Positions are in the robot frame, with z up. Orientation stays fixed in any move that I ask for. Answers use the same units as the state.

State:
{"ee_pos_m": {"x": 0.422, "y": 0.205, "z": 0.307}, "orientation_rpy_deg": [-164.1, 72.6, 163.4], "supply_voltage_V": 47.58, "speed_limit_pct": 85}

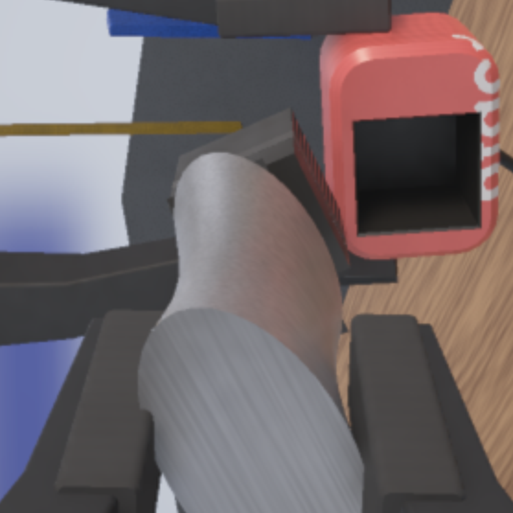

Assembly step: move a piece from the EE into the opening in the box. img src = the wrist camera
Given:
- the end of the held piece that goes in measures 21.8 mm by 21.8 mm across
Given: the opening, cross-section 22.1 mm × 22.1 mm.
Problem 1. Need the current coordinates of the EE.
{"x": 0.422, "y": 0.205, "z": 0.307}
